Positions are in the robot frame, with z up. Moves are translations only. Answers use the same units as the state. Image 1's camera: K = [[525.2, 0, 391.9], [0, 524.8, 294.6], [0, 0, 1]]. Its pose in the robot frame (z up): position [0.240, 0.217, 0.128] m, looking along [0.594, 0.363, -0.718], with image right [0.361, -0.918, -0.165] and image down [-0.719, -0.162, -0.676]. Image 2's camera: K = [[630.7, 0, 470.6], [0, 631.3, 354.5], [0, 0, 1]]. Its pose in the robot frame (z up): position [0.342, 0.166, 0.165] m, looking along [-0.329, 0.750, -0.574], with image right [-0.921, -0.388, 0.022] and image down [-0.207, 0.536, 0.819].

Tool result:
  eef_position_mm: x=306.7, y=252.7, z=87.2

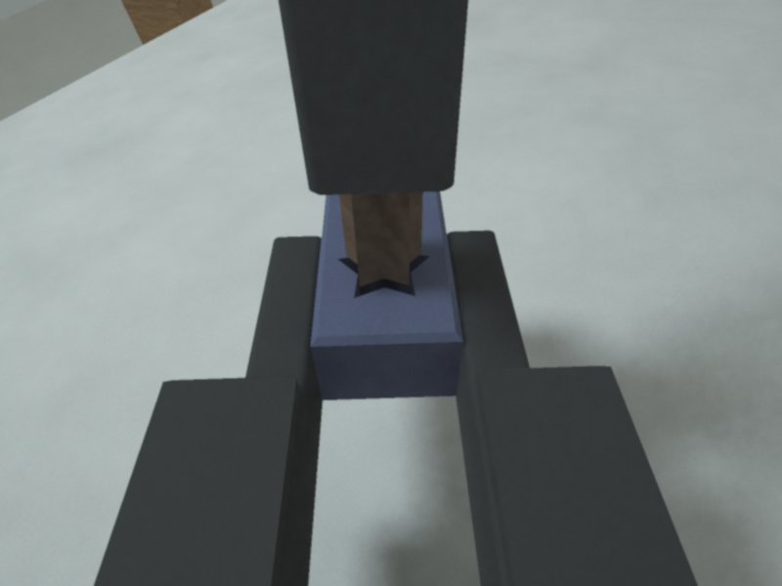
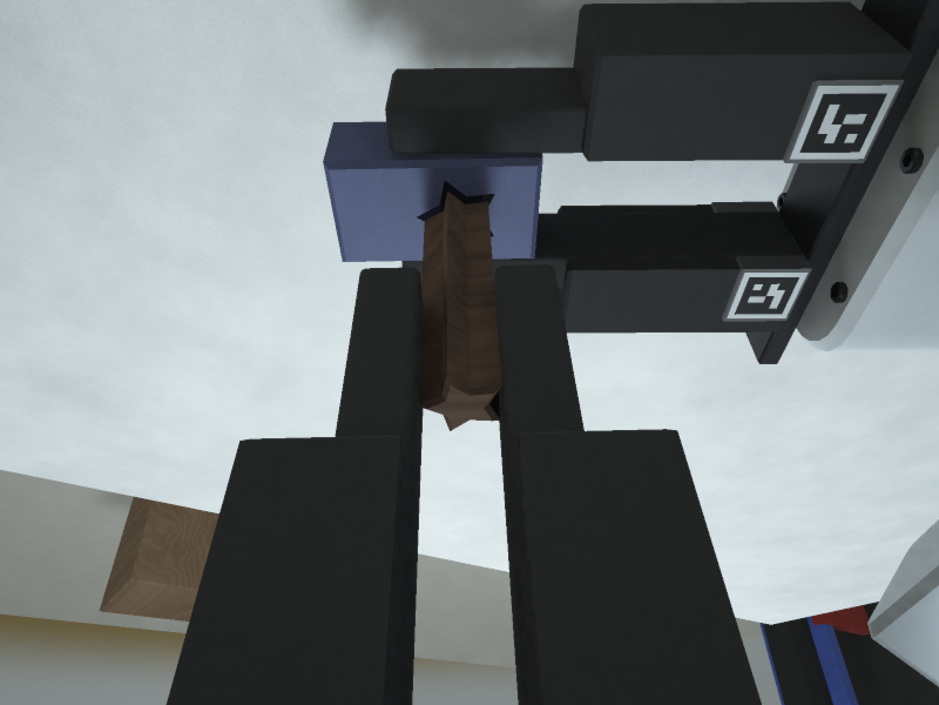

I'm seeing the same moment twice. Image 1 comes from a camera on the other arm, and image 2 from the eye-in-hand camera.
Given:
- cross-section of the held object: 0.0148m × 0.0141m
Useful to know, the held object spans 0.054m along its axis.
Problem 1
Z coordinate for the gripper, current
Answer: 87.2
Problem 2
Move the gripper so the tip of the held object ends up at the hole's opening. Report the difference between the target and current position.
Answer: x=0.0, y=0.1, z=-0.6
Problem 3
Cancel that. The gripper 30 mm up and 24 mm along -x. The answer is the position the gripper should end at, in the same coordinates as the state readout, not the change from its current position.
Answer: x=282.7, y=252.7, z=117.2
